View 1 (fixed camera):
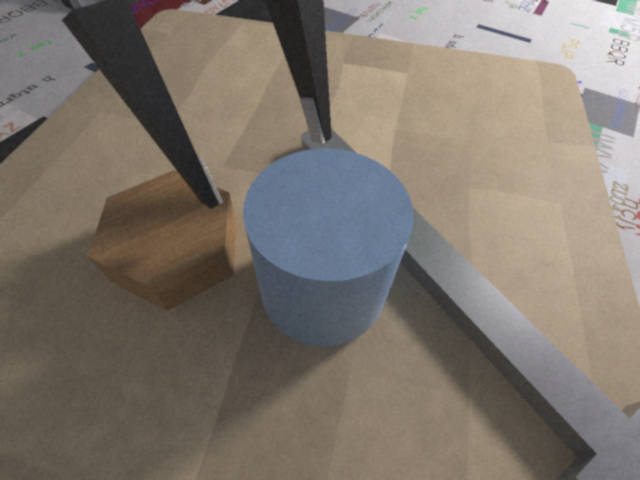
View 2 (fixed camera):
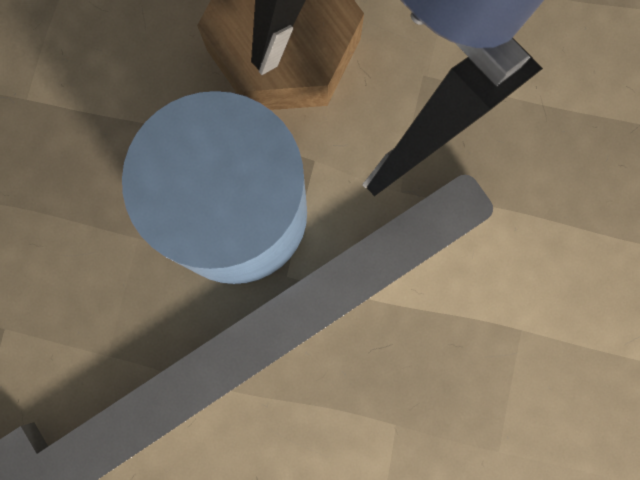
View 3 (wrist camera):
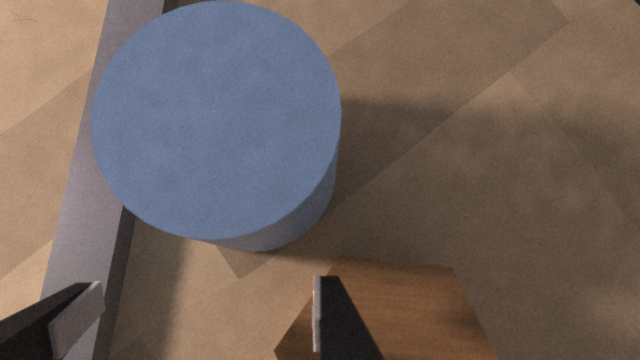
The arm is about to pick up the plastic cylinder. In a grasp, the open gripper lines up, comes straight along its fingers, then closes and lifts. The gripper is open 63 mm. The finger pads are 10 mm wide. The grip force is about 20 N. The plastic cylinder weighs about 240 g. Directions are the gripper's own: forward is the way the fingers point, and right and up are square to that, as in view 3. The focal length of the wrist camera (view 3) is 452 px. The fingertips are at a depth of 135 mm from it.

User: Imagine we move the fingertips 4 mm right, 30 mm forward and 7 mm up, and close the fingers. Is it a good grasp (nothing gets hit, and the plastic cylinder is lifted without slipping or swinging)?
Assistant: No.

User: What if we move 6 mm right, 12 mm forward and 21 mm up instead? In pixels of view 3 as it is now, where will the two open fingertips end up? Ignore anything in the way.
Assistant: [130, 216] and [330, 210]

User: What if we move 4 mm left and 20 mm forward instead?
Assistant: [119, 267] and [303, 262]

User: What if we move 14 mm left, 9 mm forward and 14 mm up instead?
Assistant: [67, 240] and [268, 234]

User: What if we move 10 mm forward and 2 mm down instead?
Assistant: [118, 286] and [314, 280]

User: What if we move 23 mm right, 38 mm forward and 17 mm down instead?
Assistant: [213, 286] and [375, 281]
